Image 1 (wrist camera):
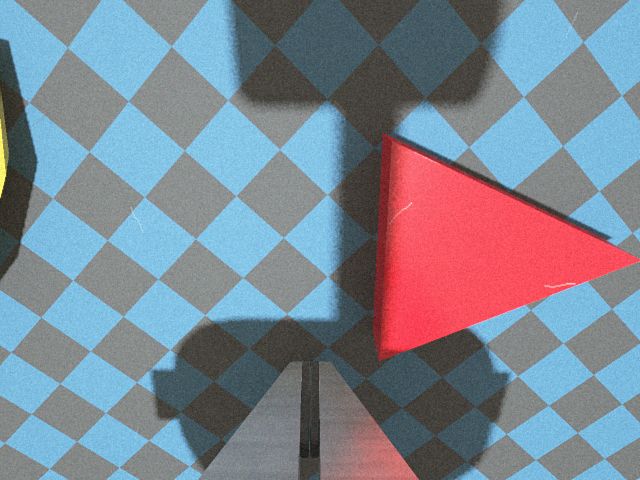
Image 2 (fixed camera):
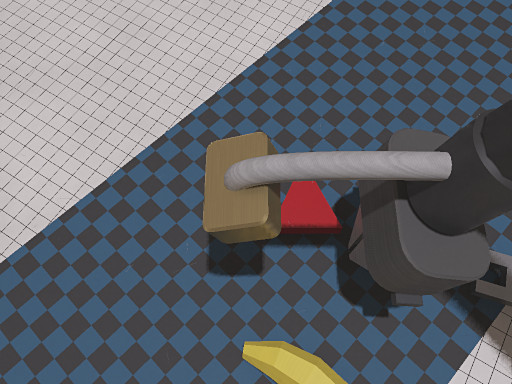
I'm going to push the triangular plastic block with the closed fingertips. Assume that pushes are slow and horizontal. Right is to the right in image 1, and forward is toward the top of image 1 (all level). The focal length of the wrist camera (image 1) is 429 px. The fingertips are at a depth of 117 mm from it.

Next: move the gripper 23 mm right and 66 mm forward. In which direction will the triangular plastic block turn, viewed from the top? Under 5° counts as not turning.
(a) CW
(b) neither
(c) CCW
a

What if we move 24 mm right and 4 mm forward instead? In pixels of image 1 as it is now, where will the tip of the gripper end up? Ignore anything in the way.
[398, 354]
